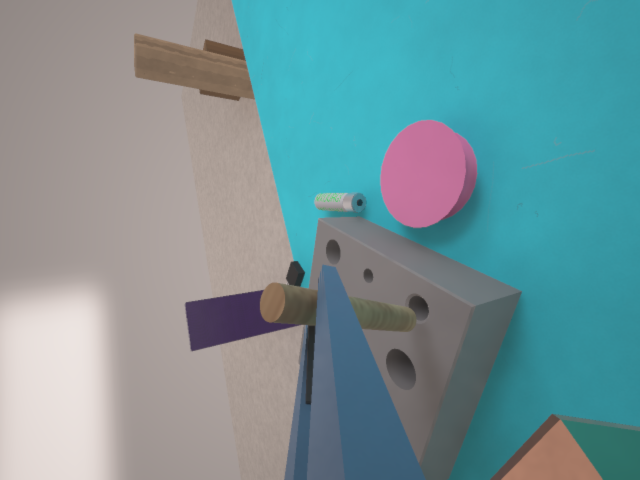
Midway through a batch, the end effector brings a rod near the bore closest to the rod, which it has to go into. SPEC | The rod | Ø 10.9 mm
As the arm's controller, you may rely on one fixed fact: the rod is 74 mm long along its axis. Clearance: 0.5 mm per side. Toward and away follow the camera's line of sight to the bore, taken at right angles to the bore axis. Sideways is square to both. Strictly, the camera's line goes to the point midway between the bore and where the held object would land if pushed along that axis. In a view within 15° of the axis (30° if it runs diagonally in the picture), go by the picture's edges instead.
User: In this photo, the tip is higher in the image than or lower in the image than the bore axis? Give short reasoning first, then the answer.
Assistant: Tip at x=404, y=319, bore at x=416, y=308
Gap along the axis ≈ 12.1 mm
Pushed straight in, it lands at x=423, y=314
Its miss has a component of 6.9 px toward the bottom of the picture
Scale that way ≈ 2.25 px/mm
Offset = 6.9 / 2.25 = 3.1 mm
Answer: Lower
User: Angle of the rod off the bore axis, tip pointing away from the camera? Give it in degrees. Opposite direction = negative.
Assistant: 19
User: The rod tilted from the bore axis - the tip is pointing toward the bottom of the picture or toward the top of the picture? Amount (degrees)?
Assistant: Down, 11°
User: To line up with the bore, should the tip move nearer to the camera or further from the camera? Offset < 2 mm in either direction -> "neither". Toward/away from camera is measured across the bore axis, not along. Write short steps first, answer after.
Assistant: Tip at x=404, y=319, bore at x=416, y=308
Gap along the axis ≈ 12.1 mm
Pushed straight in, it lands at x=423, y=314
Its miss has a component of 4.4 px nearer to the camera
Scale that way ≈ 1.63 px/mm
Offset = 4.4 / 1.63 = 2.7 mm
Answer: Further
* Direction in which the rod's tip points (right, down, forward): [0.68, 0.24, 0.69]
